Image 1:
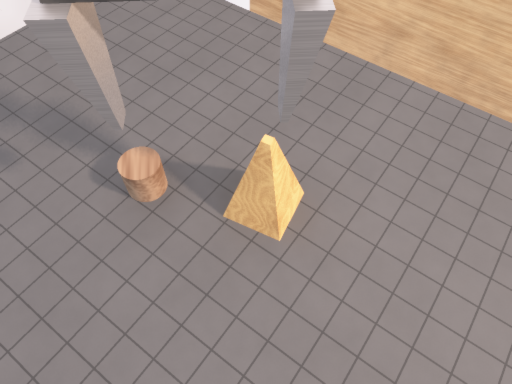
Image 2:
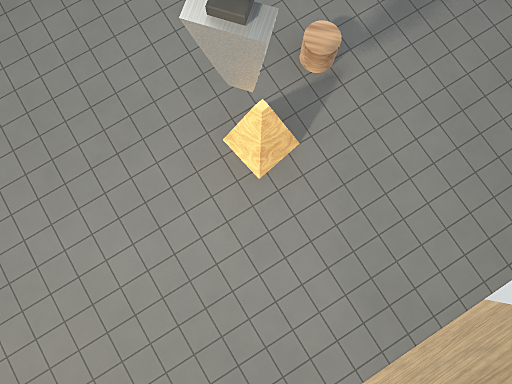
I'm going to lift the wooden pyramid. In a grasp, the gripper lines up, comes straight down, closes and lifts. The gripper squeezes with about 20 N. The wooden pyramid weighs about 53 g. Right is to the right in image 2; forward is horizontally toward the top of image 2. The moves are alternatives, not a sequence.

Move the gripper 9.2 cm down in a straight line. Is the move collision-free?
No.

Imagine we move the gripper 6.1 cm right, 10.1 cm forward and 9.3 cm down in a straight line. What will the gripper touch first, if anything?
The cylinder

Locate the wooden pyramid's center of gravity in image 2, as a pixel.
(261, 133)

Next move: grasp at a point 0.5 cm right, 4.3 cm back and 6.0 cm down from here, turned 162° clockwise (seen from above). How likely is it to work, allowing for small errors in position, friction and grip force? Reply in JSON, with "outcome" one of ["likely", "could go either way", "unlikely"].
{"outcome": "could go either way"}

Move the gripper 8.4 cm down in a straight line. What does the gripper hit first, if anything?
The wooden pyramid

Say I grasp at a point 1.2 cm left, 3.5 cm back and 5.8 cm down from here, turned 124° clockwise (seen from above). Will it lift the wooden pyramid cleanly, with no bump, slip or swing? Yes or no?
Yes
